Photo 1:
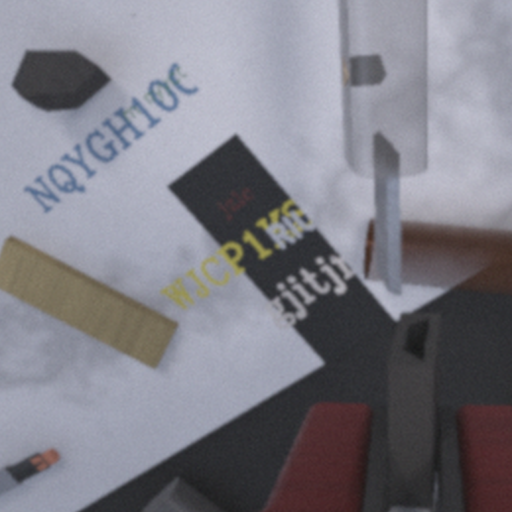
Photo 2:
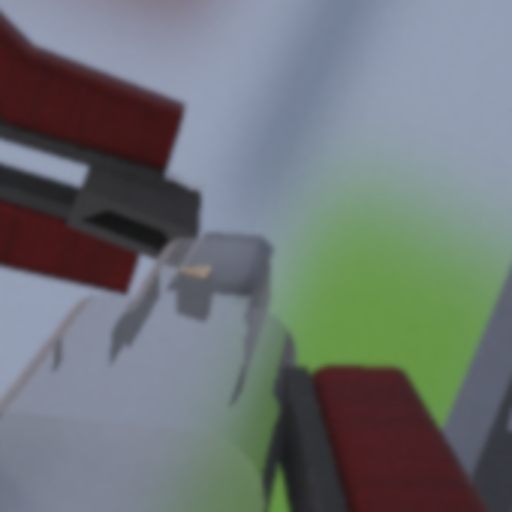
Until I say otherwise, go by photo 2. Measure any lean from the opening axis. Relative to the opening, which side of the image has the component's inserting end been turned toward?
Right
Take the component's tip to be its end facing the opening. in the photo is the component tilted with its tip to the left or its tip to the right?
right
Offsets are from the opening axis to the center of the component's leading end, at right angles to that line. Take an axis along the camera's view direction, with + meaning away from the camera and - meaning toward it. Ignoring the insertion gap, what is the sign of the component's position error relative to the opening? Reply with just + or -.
-
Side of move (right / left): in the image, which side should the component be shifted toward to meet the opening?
Left
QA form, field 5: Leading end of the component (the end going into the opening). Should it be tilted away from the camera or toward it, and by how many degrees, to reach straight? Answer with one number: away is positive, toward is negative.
-2°
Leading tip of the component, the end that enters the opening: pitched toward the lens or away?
Away
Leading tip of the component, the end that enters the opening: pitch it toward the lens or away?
Toward the lens
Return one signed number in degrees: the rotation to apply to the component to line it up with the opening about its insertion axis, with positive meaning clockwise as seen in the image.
20
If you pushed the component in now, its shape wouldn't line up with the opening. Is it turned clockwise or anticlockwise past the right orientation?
It's turned anticlockwise past it.
